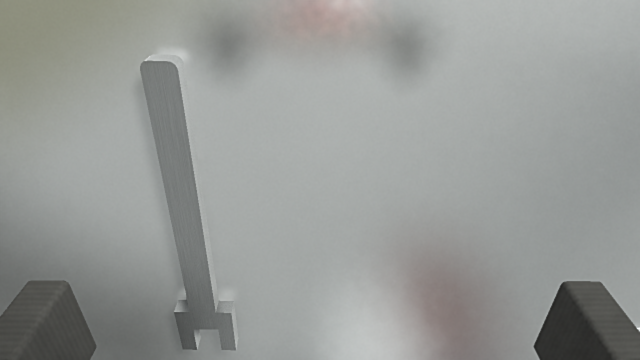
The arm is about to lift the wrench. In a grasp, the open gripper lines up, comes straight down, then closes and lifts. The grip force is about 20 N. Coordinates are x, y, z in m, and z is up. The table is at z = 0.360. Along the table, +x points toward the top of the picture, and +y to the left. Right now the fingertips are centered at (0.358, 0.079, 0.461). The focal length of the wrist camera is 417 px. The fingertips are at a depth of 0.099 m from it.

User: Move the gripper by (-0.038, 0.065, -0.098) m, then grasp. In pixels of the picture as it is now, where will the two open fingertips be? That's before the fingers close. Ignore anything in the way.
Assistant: (69, 204) and (295, 204)

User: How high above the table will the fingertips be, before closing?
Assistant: 0.003 m

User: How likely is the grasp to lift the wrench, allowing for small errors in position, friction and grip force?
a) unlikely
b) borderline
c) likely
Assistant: c
